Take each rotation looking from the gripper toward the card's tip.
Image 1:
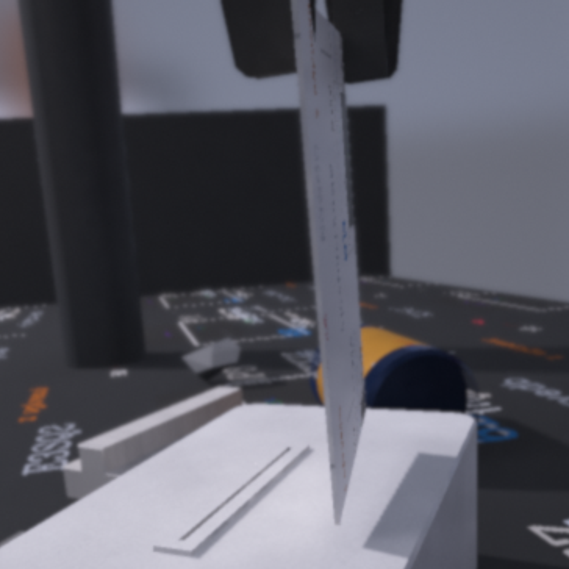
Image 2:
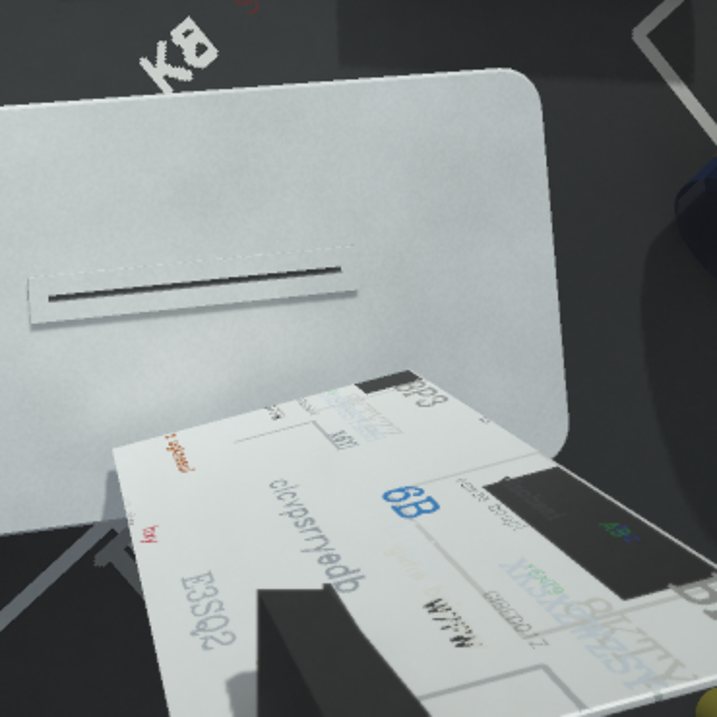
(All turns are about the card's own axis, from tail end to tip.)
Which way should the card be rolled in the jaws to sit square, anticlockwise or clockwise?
clockwise
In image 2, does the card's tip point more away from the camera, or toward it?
away
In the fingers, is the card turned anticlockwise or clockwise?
anticlockwise
